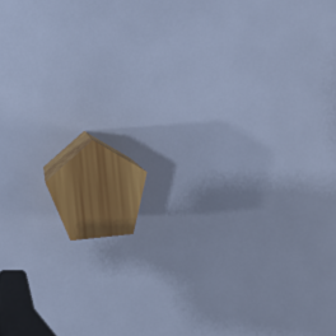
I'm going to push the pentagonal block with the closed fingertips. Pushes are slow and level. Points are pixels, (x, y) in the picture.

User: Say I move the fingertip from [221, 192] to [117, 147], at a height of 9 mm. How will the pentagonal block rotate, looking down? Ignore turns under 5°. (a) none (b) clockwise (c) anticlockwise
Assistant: c
